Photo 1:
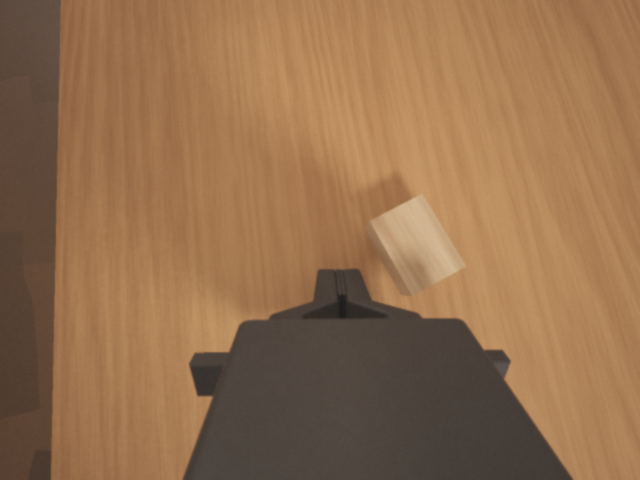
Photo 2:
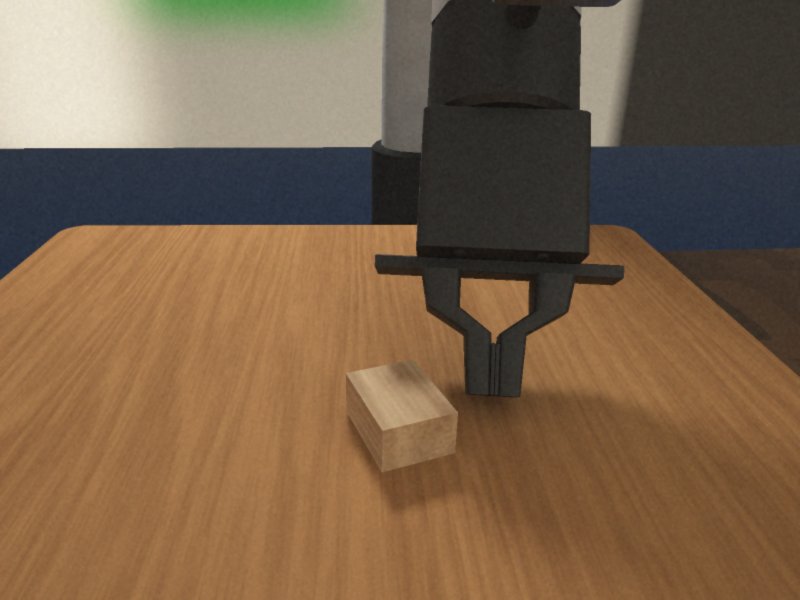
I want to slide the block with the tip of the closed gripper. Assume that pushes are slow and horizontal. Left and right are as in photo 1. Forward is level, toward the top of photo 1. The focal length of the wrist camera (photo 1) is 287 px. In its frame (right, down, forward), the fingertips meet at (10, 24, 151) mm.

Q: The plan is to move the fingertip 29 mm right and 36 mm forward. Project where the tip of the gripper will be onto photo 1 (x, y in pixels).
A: (390, 218)

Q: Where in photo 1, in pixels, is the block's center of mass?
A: (411, 246)

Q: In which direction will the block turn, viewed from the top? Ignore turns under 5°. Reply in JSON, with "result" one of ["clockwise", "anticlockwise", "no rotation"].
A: {"result": "clockwise"}

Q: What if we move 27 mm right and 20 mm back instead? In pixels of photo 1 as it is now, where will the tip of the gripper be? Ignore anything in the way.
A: (391, 324)
